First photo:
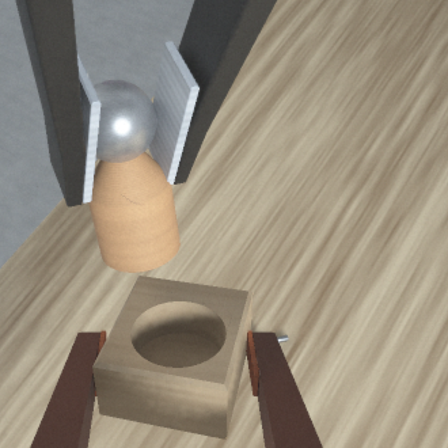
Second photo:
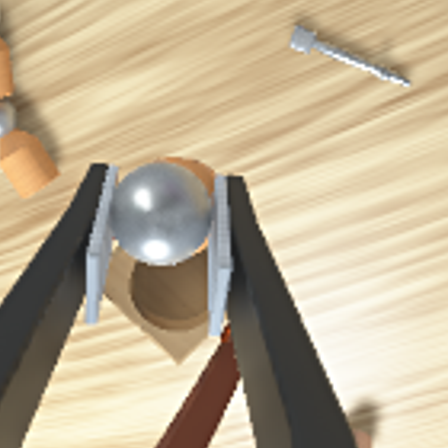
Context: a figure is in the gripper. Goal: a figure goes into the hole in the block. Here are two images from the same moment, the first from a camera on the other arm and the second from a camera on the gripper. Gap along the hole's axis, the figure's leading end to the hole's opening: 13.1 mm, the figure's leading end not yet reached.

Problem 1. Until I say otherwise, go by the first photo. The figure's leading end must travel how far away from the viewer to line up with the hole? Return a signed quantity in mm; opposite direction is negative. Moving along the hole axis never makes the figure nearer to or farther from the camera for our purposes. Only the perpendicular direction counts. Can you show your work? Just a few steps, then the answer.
The first photo: leading end at [140, 248], hole at [178, 332]
The second photo: leading end at [182, 203], hole at [176, 286]
Let g be the gap along the axis, d the offset away from the first photo's camera, and s the offset to the right in the first photo
s ≈ -9.6 mm
In the first photo it looks 25.6 mm out along the axis: 0.73 g + 0.68 d + 0.03 s = 25.6
In the second photo it looks -22.3 mm out along the axis: 0.21 g - 0.93 d + 0.31 s = -22.3
Solving: g = 13.3 mm, d = 23.8 mm
Final answer: -23.8

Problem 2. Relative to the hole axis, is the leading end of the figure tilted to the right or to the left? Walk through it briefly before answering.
Leading end at [140, 248]
50 mm back along its center line: [110, 93]
If it were straight, that would be at [129, 91]
The difference has a component of 19.0 px to the left
At about 3.87 px/mm, that's 19.0 / 3.87 = 4.9 mm
Its tail end leans asin(4.9 / 50) = 6° that way, so its leading end points to the right
Final answer: right

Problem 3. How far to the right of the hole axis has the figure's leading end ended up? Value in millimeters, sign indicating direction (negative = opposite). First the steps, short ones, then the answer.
Leading end at [140, 248], hole at [178, 332]
Gap along the axis ≈ 13.1 mm
Pushed straight in, it lands at [143, 282]
Its miss has a component of 31.9 px to the left
Scale that way ≈ 3.31 px/mm
Offset = 31.9 / 3.31 = 9.6 mm
Final answer: -9.6
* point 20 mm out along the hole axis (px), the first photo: [176, 277]
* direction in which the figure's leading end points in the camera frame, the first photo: [0.13, 0.81, 0.57]
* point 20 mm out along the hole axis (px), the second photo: [174, 302]
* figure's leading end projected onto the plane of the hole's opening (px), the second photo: [183, 198]
